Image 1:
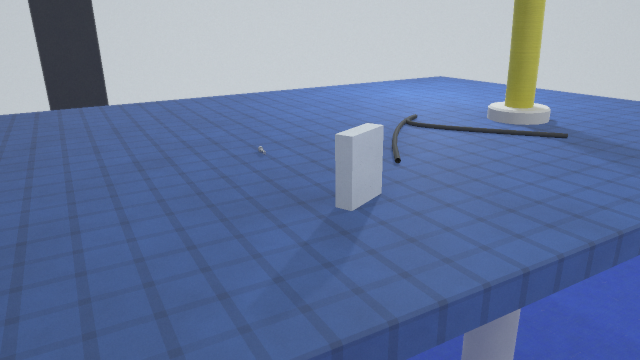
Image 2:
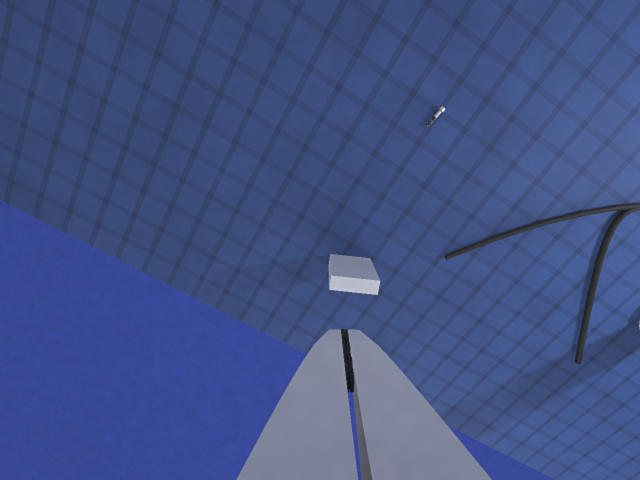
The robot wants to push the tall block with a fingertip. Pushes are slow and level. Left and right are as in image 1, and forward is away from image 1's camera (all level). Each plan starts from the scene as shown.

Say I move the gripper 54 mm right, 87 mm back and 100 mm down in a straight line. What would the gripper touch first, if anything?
Nothing

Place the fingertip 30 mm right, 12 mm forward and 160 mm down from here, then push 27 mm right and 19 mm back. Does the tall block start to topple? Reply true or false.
true
